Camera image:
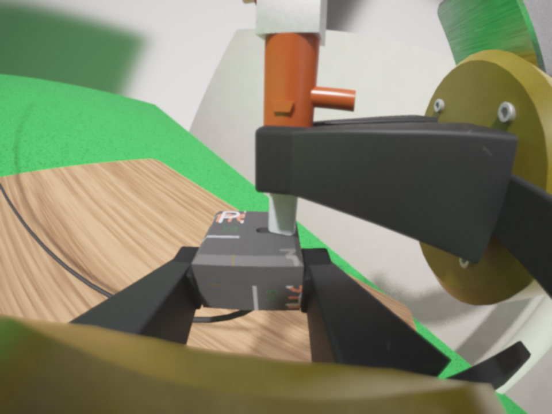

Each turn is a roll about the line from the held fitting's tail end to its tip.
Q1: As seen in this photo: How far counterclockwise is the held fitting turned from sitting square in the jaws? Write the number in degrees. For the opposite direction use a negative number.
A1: -9
